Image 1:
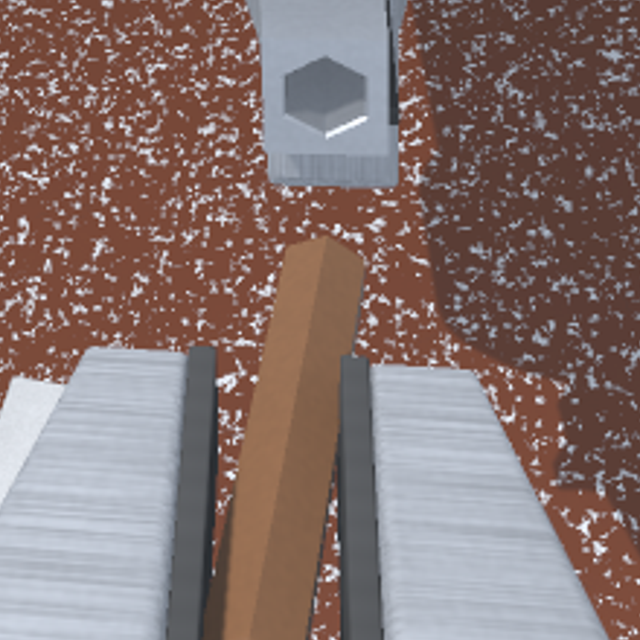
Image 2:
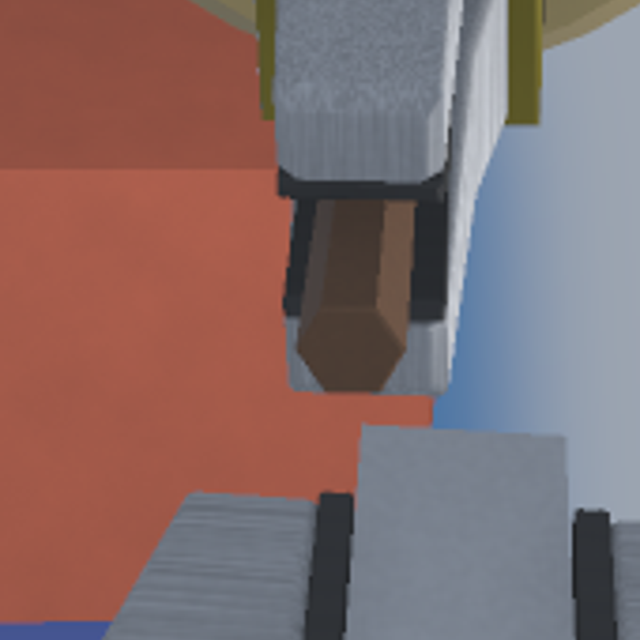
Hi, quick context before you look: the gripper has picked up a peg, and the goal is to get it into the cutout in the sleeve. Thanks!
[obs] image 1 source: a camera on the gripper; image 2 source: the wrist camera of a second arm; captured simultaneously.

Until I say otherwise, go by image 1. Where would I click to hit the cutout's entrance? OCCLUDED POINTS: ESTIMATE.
x=325, y=97
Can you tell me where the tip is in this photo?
x=325, y=269
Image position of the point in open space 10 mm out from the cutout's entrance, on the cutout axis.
x=327, y=176
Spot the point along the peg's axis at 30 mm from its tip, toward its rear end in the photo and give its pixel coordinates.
x=260, y=609
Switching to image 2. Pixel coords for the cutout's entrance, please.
x=461, y=500
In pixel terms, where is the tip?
x=350, y=352
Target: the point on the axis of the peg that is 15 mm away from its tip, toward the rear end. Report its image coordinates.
x=363, y=231
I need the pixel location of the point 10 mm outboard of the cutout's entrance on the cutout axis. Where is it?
x=463, y=379
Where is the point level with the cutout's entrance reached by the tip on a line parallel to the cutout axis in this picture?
x=337, y=496
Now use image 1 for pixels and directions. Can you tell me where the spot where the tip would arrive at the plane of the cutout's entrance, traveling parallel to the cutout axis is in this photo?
x=323, y=167
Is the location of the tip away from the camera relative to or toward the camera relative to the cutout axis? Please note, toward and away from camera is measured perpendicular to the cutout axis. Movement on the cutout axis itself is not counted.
away
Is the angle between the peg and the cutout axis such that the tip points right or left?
right
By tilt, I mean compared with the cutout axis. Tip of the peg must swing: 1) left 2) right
1
